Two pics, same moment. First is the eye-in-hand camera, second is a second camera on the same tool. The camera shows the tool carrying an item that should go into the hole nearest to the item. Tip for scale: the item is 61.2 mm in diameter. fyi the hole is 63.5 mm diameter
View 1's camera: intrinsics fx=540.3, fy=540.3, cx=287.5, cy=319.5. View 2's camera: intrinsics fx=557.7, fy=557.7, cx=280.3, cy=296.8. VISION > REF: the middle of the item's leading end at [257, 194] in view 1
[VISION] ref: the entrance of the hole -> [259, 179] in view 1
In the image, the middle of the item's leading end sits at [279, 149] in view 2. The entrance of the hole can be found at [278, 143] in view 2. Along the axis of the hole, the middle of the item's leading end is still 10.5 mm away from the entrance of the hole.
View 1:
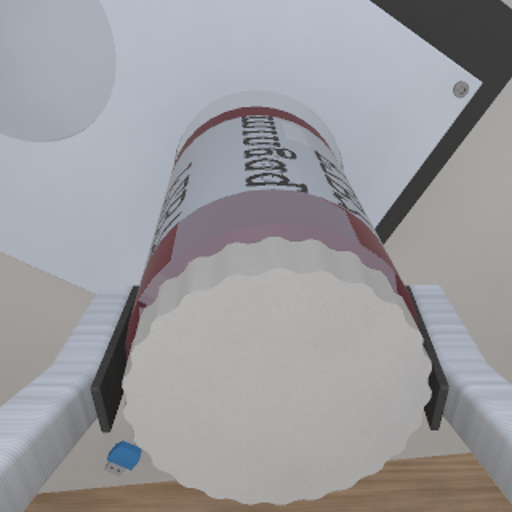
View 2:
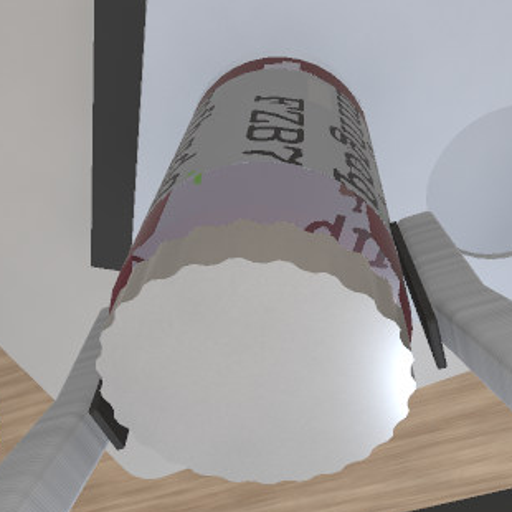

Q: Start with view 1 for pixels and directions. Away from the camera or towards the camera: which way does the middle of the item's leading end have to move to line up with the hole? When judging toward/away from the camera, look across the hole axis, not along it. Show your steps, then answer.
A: View 1: leading end at [257, 194], hole at [259, 179]
View 2: leading end at [279, 149], hole at [278, 143]
Let g be the gap along the axis, d the offset away from view 1's camera, and s the offset to the right in view 1
s ≈ -0.4 mm
In view 1 it looks 5.1 mm out along the axis: 0.35 g + 0.94 d = 5.1
In view 2 it looks 2.0 mm out along the axis: 0.33 g - 0.93 d + 0.18 s = 2.0
Solving: g = 10.5 mm, d = 1.5 mm
Answer: towards
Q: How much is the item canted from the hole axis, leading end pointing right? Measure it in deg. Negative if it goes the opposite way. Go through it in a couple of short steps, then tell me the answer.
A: Leading end at [257, 194]
50 mm back along its center line: [264, 256]
If it were straight, that would be at [252, 260]
The difference has a component of 11.5 px right
At about 3.52 px/mm, that's 11.5 / 3.52 = 3.3 mm
Its tail end leans asin(3.3 / 50) = 4° that way, so its leading end points left
Answer: -4
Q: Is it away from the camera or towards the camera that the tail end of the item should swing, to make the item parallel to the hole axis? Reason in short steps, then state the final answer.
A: Leading end at [257, 194]
50 mm back along its center line: [264, 256]
If it were straight, that would be at [252, 260]
The difference has a component of 4.8 px towards the camera
At about 3.11 px/mm, that's 4.8 / 3.11 = 1.5 mm
Its tail end leans asin(1.5 / 50) = 2° that way, so its leading end points away from the camera
Answer: away
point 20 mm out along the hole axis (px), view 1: [257, 200]
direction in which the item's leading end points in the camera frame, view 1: [-0.09, -0.55, 0.83]
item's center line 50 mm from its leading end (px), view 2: [272, 221]
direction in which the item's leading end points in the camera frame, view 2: [0.04, -0.61, 0.79]
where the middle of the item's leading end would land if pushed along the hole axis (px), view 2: [278, 138]
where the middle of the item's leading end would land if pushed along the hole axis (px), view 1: [257, 183]
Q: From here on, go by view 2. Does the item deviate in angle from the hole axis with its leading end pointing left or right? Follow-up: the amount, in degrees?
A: right, 3°
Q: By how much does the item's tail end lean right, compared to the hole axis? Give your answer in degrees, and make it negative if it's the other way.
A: -3
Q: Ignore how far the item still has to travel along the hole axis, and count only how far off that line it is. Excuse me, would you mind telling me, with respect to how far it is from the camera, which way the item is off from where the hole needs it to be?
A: Too near the camera
